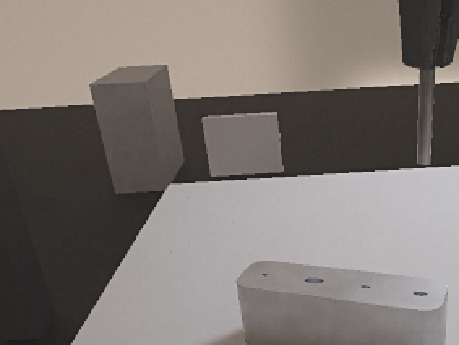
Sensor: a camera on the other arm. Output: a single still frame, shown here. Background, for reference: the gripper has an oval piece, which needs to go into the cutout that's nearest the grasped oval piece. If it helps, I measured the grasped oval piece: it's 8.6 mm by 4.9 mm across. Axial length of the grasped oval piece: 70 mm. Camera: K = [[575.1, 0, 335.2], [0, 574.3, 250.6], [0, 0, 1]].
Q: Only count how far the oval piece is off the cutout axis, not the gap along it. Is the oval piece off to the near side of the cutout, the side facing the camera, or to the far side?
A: far
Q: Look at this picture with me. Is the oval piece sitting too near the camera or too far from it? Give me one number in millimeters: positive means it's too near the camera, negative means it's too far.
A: -5.4 mm
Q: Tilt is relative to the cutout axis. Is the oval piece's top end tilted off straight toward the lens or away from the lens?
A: Toward the lens, 5.4 degrees.
